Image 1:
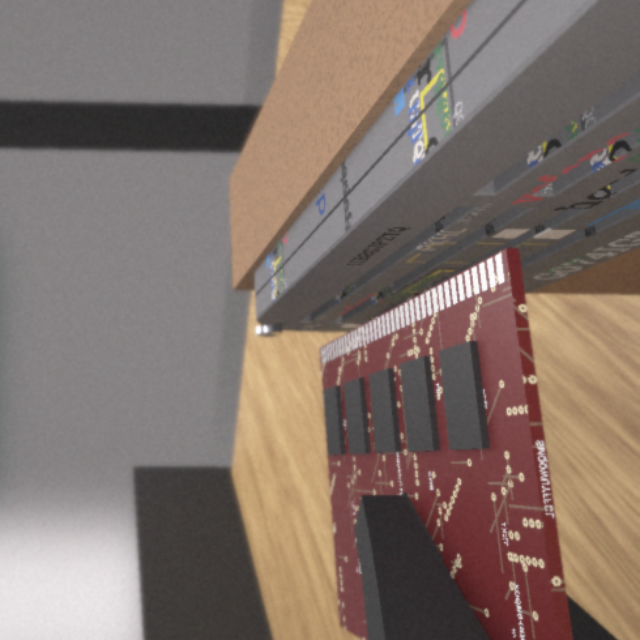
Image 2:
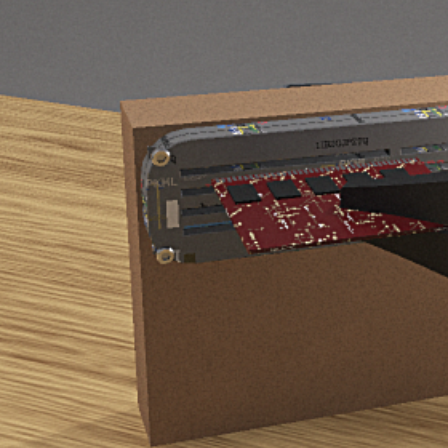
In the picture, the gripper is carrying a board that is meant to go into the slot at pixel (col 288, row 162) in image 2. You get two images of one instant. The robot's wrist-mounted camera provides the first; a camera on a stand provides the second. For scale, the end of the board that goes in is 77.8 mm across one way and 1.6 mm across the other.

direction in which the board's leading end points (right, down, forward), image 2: [-0.35, -0.39, 0.85]
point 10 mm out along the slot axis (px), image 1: (367,333)
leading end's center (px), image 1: (389,312)
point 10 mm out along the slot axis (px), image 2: (295,172)
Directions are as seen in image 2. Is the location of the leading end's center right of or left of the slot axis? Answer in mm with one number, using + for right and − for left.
+8.7
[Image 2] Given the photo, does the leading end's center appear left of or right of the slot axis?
right
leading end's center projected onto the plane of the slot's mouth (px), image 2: (311,162)
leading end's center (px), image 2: (317,169)
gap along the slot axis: 7.9 mm
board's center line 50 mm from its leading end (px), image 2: (359,226)
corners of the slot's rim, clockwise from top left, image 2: (182,169), (387,149), (387,156), (183,176)
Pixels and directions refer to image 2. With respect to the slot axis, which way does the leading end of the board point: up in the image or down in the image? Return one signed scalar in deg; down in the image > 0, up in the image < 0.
-1.0
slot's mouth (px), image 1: (363,281)
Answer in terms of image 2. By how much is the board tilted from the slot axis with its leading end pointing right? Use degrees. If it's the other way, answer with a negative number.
+0.5
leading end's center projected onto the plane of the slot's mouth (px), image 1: (385,268)
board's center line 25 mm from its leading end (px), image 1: (403,458)
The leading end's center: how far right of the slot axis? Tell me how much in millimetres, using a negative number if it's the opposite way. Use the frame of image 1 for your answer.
+4.0
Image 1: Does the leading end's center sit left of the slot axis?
no
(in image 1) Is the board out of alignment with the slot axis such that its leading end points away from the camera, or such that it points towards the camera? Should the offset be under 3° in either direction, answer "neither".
neither
